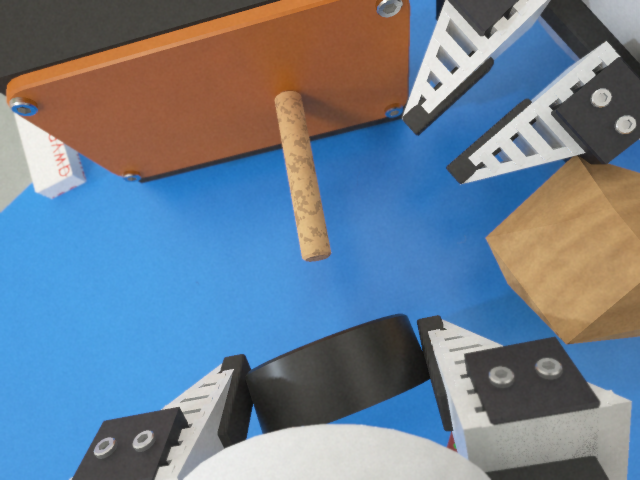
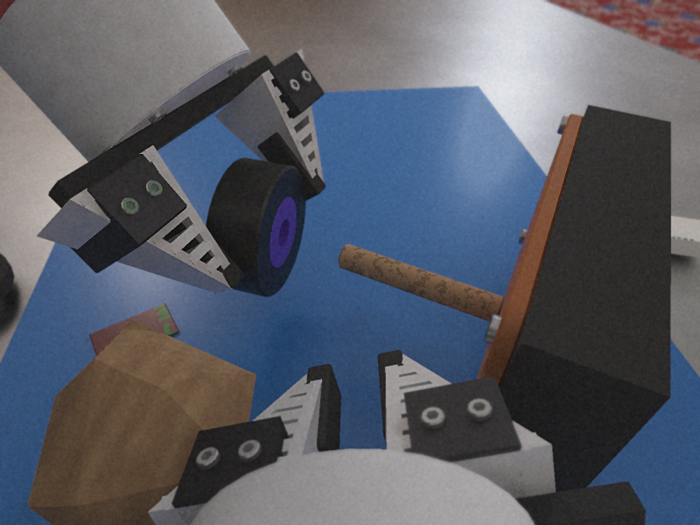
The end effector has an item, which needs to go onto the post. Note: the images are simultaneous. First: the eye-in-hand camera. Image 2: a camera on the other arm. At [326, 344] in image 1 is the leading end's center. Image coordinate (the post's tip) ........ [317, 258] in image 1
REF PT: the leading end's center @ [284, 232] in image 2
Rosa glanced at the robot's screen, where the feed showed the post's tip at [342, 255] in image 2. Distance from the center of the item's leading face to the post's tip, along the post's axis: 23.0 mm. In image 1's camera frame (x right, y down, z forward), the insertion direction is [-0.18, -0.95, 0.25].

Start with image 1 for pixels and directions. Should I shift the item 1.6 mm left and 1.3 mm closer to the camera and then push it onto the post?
Not yet. That move goes the wrong way. Swing the item's tail end 10° left, pivoting on its leading end. Move the item 1.6 mm right and 1.3 mm closer to the camera. Then push it straight on.
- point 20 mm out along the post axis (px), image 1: [330, 331]
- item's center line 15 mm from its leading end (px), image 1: [347, 400]
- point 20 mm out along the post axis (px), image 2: [288, 236]
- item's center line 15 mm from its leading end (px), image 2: [243, 224]
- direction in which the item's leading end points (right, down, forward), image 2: [0.96, 0.21, -0.18]
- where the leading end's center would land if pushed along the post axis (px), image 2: [345, 254]
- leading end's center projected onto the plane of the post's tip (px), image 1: [311, 260]

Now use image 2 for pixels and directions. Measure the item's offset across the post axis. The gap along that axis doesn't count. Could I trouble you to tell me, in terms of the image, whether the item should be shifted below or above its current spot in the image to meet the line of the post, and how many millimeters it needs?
Below, 0.6 mm
